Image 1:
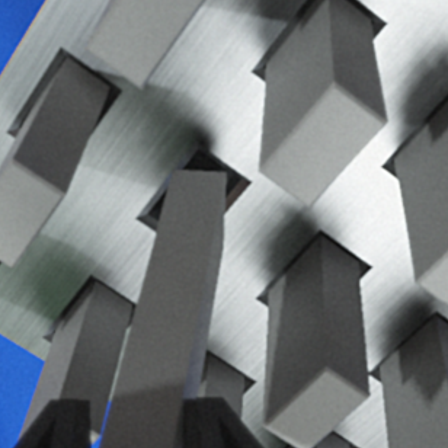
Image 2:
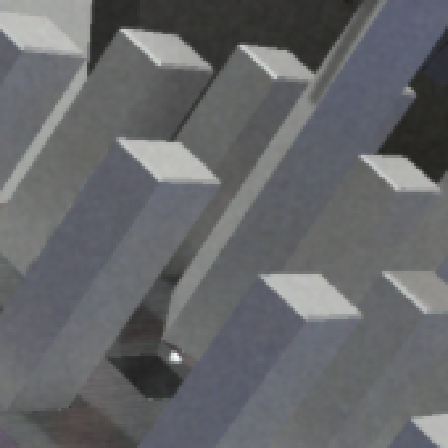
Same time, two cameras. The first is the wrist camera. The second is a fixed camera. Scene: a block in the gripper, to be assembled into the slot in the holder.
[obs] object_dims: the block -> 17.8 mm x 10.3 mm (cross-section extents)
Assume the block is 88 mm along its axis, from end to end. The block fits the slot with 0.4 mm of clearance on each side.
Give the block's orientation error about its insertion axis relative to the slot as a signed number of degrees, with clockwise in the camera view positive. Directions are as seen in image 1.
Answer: -35°
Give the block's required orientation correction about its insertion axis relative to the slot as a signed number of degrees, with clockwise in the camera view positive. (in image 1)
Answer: 35°
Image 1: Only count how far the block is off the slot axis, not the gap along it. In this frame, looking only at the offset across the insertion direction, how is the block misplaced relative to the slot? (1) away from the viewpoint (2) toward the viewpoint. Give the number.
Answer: 2
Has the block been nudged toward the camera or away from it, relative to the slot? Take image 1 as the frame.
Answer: Toward it
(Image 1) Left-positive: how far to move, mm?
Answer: 2 mm
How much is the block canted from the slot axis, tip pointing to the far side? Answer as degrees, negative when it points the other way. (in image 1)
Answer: -6
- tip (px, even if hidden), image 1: [199, 208]
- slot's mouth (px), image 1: [192, 200]
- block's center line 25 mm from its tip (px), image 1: [182, 284]
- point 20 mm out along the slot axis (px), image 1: [183, 248]
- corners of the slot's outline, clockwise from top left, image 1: [197, 152], [241, 183], [188, 245], [145, 217]
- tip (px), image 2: [192, 330]
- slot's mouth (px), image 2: [154, 369]
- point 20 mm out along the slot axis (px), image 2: [216, 280]
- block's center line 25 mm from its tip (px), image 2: [264, 222]
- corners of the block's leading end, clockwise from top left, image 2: [173, 295], [219, 321], [210, 367], [163, 341]
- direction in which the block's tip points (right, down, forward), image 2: [-0.52, 0.71, 0.48]
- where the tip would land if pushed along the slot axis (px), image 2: [165, 368]
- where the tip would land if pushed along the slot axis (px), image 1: [202, 188]
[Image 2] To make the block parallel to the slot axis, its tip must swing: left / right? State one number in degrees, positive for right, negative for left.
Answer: -1
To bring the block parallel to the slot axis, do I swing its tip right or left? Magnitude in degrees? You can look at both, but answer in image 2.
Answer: 1 degree left
